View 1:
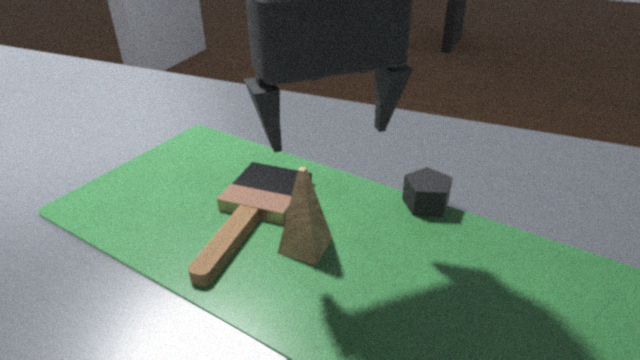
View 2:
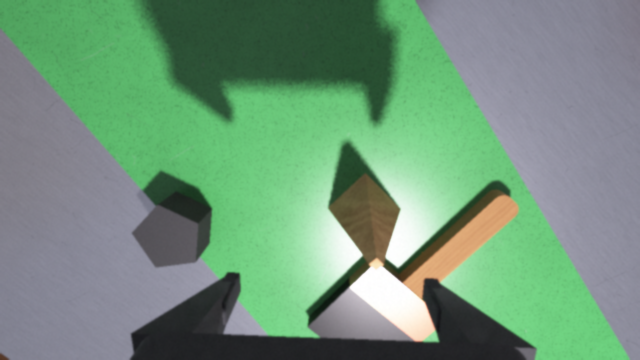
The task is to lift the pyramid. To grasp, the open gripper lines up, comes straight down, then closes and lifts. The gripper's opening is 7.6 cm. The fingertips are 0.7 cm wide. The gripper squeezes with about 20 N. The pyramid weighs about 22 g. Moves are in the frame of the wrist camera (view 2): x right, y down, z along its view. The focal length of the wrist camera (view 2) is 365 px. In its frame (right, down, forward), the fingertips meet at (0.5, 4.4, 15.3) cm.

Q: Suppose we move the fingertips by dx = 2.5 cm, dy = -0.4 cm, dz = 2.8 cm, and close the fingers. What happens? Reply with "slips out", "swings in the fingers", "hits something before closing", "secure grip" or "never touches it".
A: secure grip

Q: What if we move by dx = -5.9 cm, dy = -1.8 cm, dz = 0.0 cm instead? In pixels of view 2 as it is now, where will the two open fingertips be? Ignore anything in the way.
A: (100, 240) and (279, 245)
